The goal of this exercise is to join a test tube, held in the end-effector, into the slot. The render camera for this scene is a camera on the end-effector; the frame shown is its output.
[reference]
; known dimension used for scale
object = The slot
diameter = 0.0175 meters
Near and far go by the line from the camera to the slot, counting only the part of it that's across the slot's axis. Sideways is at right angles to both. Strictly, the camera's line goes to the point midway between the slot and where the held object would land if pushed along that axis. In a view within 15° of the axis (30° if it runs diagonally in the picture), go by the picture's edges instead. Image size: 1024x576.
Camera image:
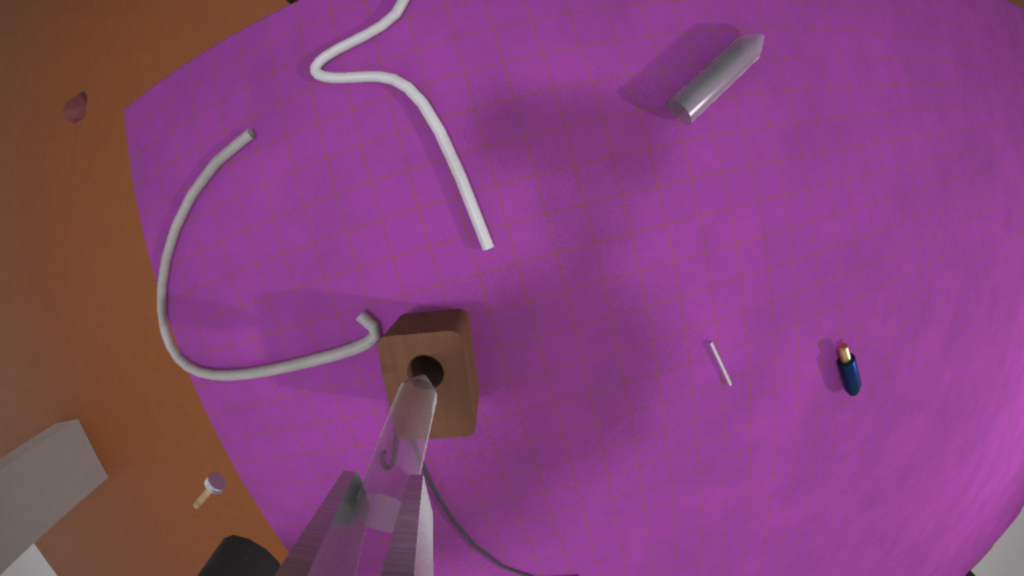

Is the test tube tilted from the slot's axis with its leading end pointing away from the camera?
No
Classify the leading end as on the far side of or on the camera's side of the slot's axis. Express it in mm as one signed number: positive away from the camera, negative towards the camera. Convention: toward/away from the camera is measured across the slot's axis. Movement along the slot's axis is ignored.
0.0
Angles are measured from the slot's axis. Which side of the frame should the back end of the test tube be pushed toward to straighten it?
Left
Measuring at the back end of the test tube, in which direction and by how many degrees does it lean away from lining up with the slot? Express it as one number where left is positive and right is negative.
-2.9°
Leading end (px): x=422, y=378
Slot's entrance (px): x=425, y=372
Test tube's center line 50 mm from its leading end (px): x=401, y=446
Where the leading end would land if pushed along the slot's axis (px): x=425, y=372
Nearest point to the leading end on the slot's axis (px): x=422, y=378
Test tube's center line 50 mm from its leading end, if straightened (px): x=397, y=437
